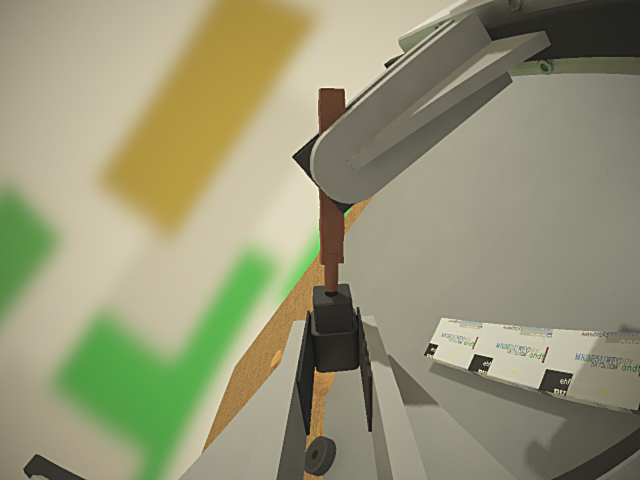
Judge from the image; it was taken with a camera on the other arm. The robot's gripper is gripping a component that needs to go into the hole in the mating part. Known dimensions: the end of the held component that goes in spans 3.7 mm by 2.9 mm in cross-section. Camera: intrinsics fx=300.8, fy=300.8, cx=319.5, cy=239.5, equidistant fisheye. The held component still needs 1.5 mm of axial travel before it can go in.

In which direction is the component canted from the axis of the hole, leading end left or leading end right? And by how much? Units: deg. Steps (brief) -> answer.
Leading end at (331, 288)
50 mm back along its center line: (331, 93)
If it were straight, that would be at (314, 93)
The difference has a component of 17.1 px right
At about 4.37 px/mm, that's 17.1 / 4.37 = 3.9 mm
Its back end leans asin(3.9 / 50) = 4° that way, so its leading end points left
So: 4° left
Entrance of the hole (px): (331, 293)
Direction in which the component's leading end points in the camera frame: [0.01, 0.94, 0.35]
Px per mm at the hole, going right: 3.7
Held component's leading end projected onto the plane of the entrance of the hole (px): (331, 293)
